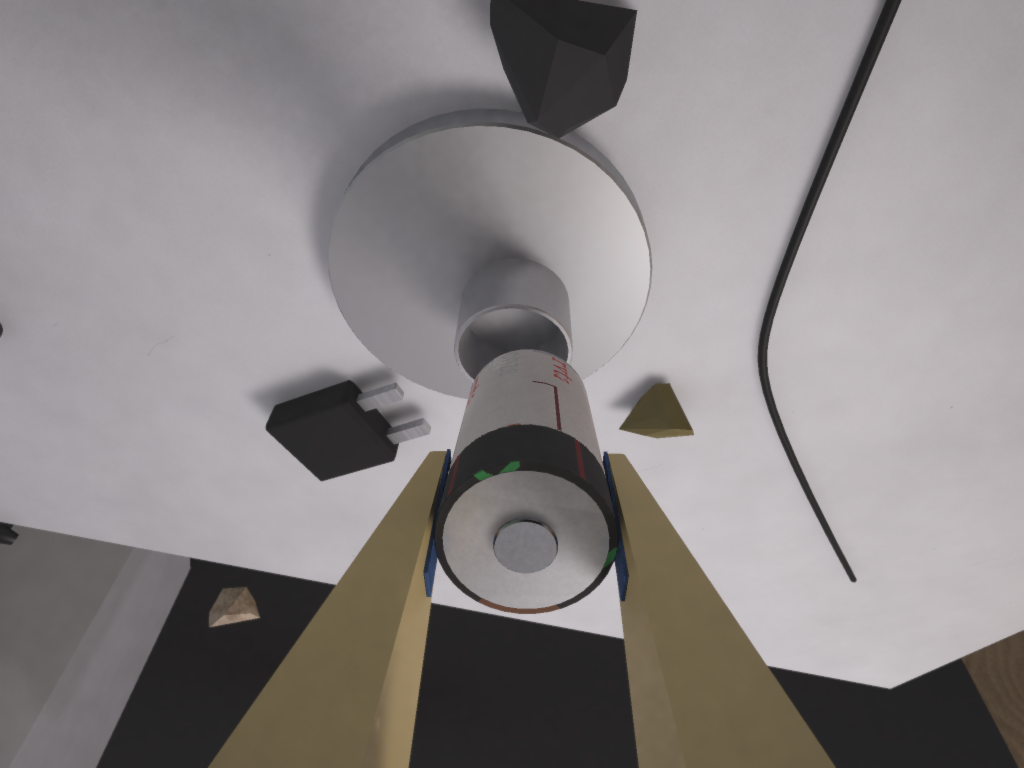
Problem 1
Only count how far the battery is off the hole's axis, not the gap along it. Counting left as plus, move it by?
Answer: 4.6 mm

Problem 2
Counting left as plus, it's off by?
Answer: -4.6 mm

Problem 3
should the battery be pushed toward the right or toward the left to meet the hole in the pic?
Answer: toward the left

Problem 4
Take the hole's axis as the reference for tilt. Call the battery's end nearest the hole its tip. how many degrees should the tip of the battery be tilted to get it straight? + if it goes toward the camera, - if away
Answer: +21°

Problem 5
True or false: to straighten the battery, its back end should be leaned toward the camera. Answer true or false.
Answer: false

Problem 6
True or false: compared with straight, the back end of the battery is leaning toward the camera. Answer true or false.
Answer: true
